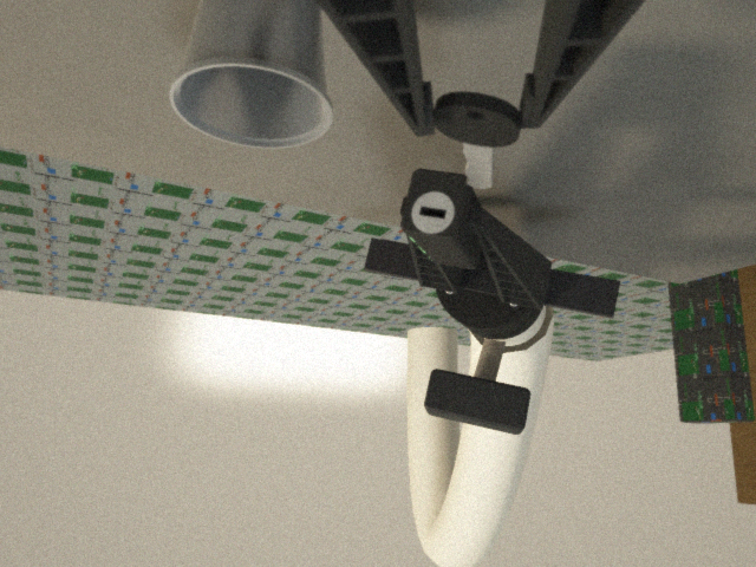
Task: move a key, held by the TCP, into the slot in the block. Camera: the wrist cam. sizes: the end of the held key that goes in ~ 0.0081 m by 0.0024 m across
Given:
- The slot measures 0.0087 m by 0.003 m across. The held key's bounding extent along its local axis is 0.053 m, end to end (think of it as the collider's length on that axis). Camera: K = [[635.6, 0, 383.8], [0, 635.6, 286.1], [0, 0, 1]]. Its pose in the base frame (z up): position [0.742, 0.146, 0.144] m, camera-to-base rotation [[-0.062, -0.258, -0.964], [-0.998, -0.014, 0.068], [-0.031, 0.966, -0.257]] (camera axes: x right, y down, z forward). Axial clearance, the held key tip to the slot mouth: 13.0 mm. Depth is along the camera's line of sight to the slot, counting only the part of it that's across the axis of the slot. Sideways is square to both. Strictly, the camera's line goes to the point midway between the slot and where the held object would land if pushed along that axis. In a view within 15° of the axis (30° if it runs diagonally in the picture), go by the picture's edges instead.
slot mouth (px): (432, 212)
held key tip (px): (478, 184)
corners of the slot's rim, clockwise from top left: (421, 206), (446, 210), (444, 219), (419, 215)
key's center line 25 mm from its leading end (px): (477, 151)
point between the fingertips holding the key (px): (476, 120)
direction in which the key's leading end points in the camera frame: [0.15, 0.20, 0.97]
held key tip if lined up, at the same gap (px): (424, 200)
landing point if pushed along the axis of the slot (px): (484, 198)
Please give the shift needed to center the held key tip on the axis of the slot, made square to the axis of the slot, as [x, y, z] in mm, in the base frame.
[-3.9, 16.3, 3.5]
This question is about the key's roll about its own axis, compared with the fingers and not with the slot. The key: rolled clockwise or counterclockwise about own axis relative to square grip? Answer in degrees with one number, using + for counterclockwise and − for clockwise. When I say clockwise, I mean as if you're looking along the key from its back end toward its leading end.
-15
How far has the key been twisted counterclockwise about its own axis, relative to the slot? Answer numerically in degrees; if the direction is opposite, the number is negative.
0
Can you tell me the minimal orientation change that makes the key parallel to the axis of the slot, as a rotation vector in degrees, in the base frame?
[0, -1, 7]
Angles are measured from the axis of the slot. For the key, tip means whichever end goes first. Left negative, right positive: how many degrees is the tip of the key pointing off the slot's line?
-7°
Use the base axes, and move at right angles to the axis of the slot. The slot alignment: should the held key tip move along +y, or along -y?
+y
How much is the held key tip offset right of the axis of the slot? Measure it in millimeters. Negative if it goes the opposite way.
+16.5
